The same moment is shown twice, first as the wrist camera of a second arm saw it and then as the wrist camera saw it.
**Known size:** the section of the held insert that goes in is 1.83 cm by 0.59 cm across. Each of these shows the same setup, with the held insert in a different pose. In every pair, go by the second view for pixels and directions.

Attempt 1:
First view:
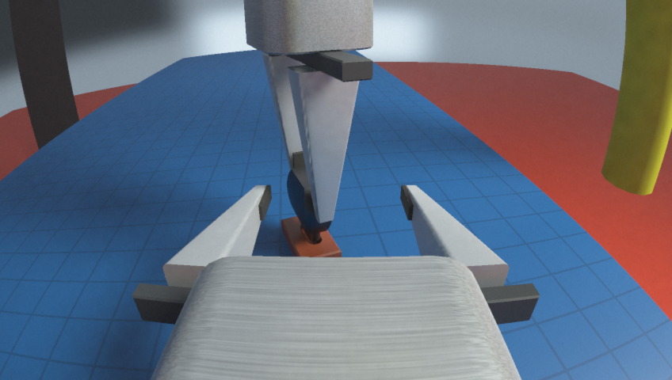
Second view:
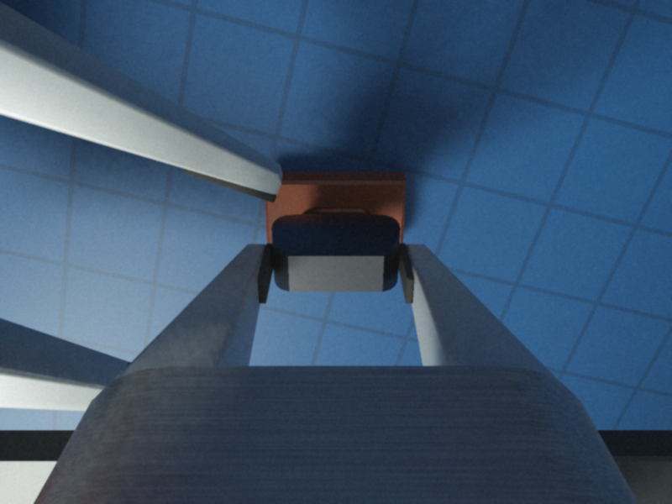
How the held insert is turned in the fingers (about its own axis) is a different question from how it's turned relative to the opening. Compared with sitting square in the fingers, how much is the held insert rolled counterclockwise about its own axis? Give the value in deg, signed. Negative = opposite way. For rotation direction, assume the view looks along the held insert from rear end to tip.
0.0
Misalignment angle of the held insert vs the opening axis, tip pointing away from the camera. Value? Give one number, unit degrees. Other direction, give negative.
0.0
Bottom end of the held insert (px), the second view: (336, 221)
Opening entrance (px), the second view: (336, 220)
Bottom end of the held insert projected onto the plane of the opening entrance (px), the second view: (336, 220)
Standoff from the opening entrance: 0.9 mm

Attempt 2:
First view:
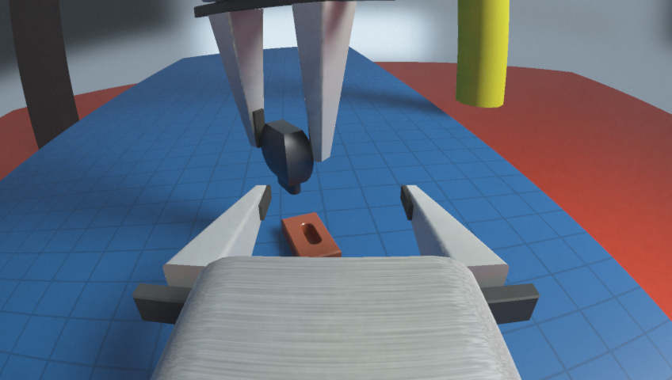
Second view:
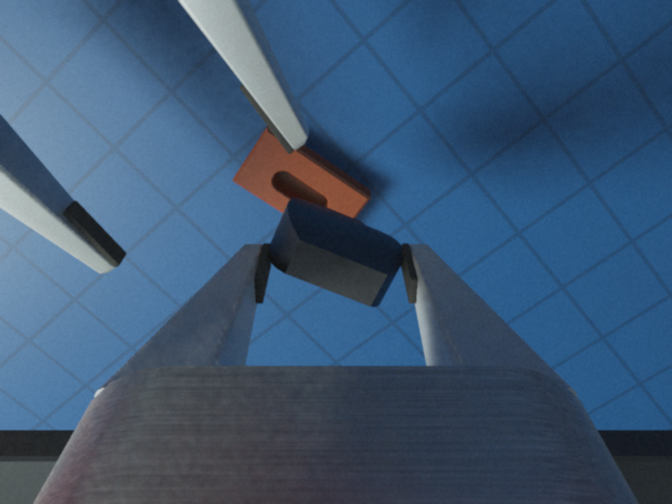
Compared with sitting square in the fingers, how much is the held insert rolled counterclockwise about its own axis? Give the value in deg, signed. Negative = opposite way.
-23.8
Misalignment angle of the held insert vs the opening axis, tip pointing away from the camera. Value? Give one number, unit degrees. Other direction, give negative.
0.2
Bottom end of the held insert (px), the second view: (336, 221)
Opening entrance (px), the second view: (300, 193)
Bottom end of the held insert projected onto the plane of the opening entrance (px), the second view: (337, 192)
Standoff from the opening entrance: 23.1 mm

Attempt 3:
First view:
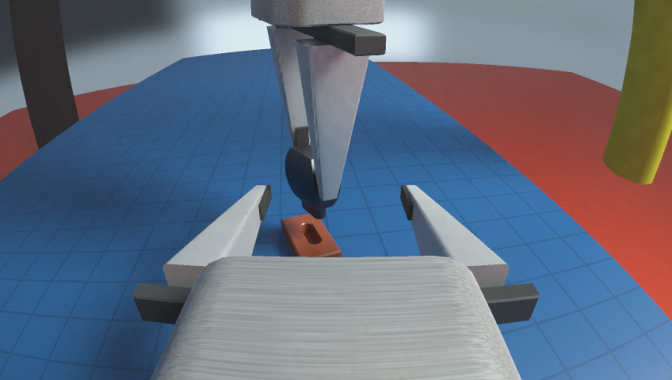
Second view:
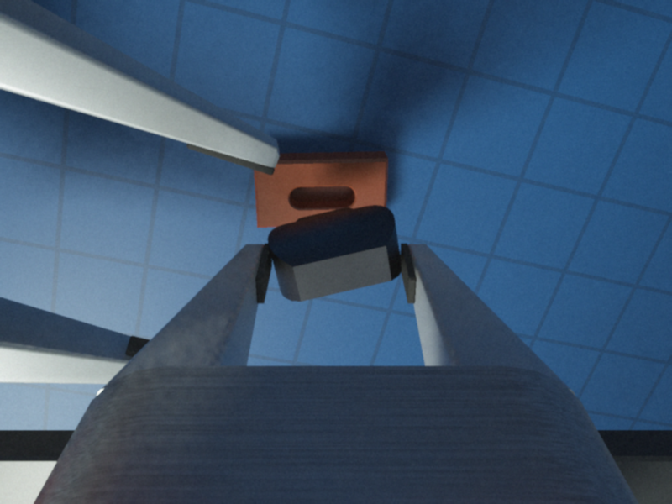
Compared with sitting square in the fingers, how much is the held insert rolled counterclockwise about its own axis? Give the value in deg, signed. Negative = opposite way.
10.3
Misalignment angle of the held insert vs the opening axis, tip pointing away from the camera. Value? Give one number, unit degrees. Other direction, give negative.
-0.5
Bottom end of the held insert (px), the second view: (325, 221)
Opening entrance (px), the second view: (322, 197)
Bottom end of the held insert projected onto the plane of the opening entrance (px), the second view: (323, 205)
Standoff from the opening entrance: 12.1 mm

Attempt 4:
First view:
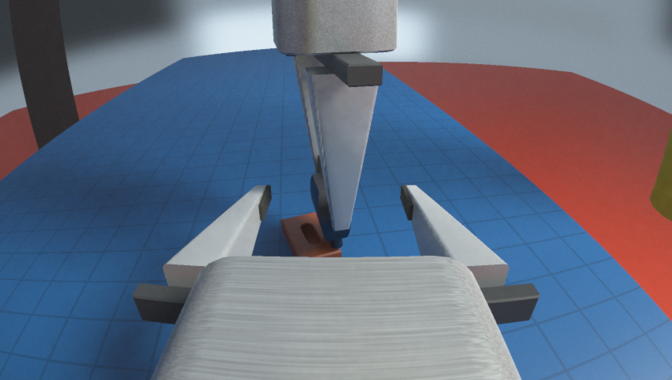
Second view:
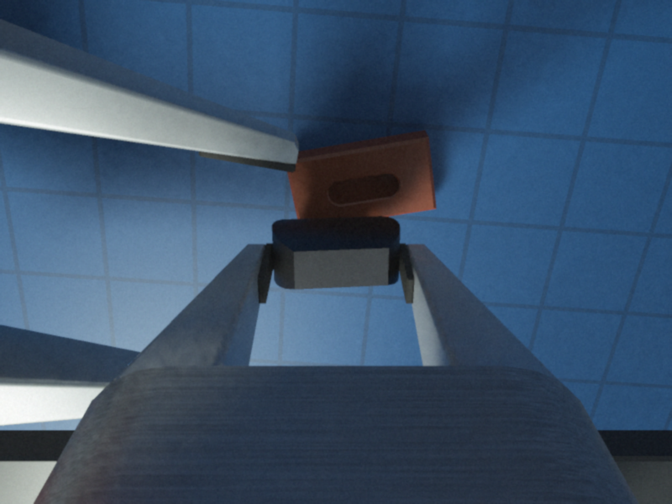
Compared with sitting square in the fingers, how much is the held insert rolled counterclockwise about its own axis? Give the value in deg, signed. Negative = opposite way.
0.3
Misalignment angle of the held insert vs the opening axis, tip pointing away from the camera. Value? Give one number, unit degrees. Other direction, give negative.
5.2
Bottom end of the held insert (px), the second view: (328, 227)
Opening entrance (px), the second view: (363, 189)
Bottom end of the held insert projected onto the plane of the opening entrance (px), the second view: (328, 225)
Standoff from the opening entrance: 1.1 mm

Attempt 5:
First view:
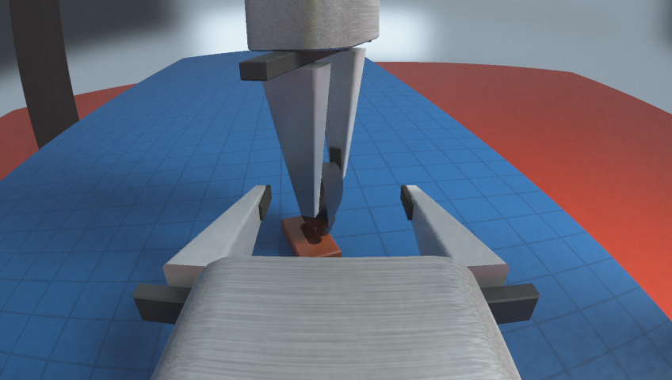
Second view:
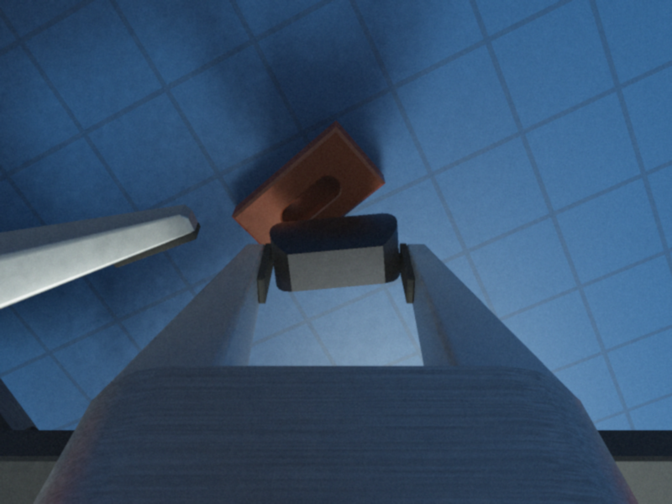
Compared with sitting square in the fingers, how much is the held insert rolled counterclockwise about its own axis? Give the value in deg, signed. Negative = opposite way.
4.9
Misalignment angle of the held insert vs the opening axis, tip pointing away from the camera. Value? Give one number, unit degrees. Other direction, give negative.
5.3
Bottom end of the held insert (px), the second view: (333, 227)
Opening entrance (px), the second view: (310, 203)
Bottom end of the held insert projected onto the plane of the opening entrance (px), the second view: (333, 225)
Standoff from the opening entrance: 1.2 mm
